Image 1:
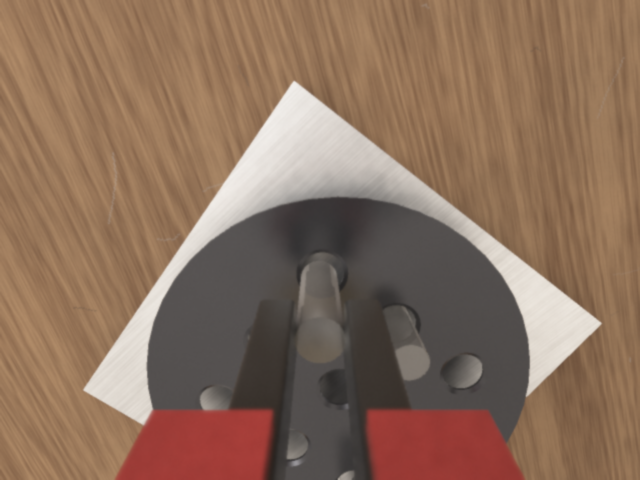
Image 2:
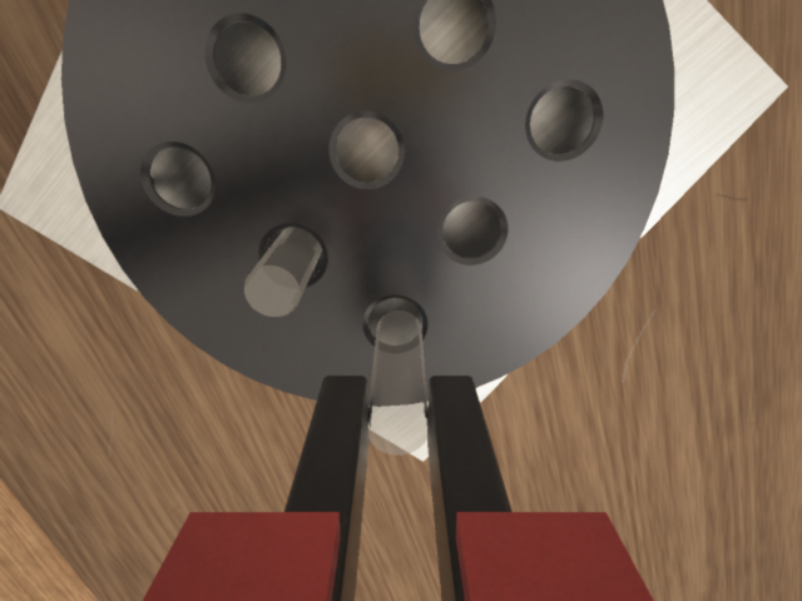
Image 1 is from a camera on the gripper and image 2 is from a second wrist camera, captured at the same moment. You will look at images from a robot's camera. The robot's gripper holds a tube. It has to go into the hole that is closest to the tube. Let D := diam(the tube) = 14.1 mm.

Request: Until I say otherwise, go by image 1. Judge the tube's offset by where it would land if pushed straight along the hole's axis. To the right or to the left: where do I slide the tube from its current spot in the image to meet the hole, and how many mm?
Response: To the right, 1.3 mm

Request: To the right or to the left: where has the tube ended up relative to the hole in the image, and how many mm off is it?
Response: To the left, 1.3 mm
